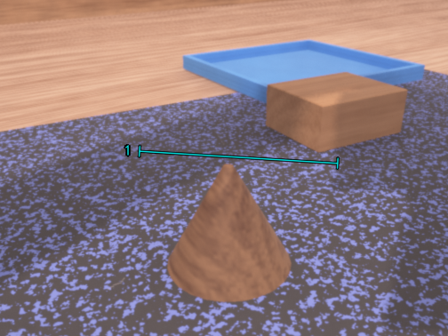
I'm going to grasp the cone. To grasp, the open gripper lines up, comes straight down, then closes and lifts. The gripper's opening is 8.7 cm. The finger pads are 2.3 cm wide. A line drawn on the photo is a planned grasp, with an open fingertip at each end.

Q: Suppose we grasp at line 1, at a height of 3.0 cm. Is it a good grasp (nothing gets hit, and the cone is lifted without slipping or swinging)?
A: No.
